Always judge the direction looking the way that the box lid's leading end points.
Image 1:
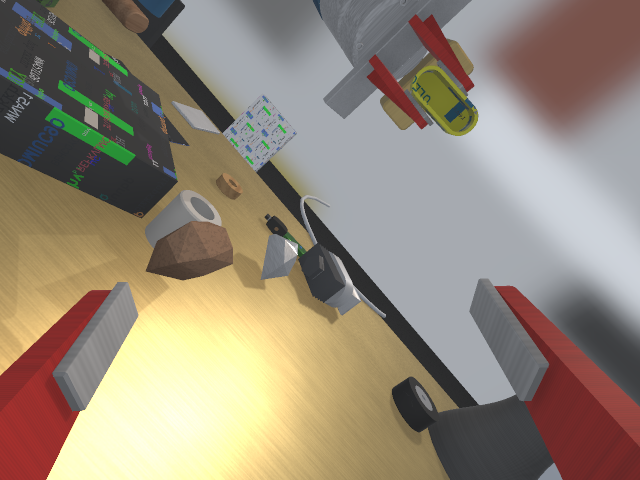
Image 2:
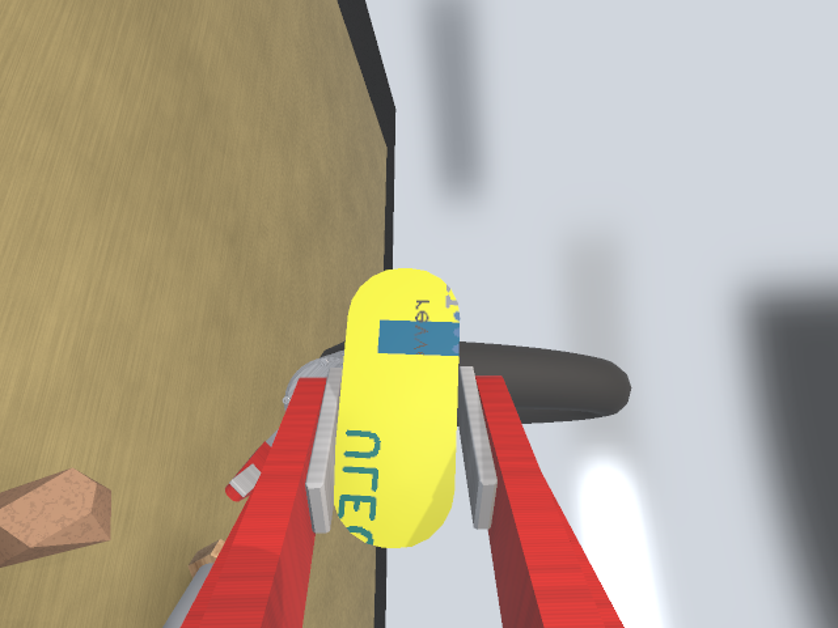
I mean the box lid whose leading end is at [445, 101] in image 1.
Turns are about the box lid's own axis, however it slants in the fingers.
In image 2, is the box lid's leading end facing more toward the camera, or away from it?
away

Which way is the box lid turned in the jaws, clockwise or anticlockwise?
clockwise

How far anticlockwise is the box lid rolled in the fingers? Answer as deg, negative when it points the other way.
-4
